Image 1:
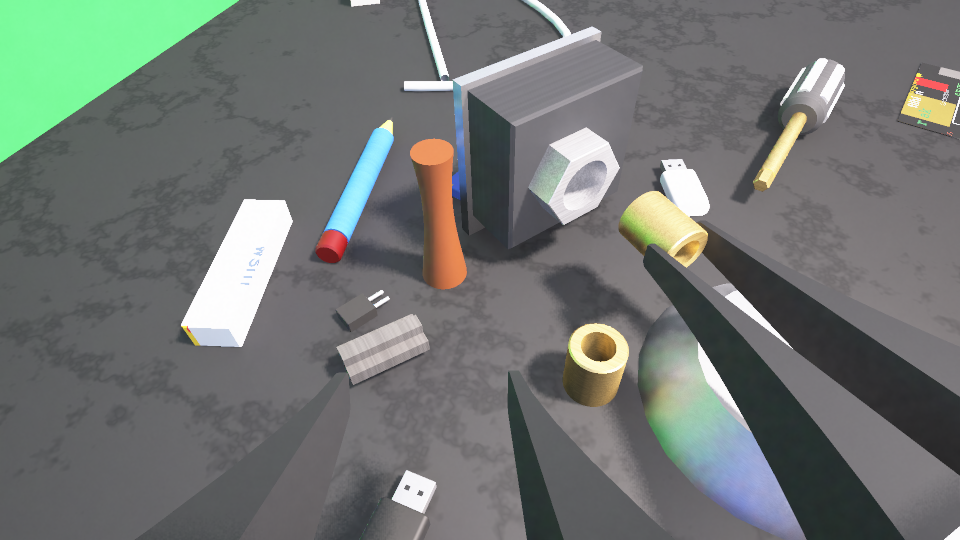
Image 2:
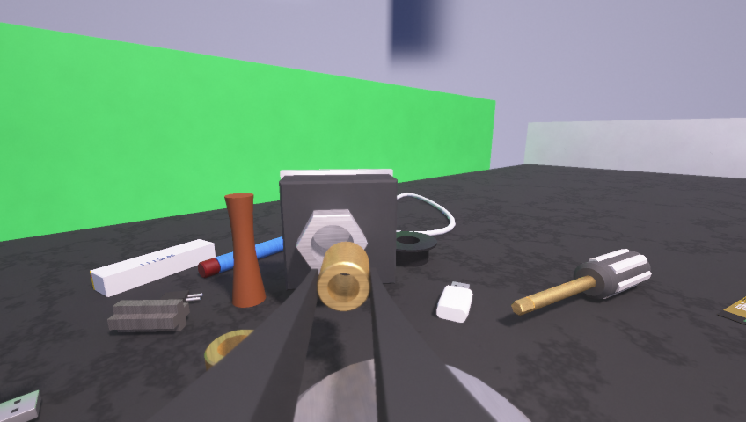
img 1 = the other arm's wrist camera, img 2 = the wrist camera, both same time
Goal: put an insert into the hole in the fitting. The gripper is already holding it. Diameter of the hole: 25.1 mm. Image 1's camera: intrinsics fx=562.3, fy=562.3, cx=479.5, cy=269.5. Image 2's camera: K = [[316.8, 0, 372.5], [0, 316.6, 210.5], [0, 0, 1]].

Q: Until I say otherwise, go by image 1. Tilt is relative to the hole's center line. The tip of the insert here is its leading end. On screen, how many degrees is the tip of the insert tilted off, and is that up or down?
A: 4.5°, up

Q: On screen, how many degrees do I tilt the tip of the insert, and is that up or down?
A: 4.5°, down

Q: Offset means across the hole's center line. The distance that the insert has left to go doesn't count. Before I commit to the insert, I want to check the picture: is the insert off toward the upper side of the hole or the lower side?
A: It's off toward the upper side in the picture.

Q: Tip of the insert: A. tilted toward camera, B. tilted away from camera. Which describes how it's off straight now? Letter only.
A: B

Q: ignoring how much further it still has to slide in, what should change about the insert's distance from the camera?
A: make it closer

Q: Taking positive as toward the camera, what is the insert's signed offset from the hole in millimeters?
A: -4.1 mm
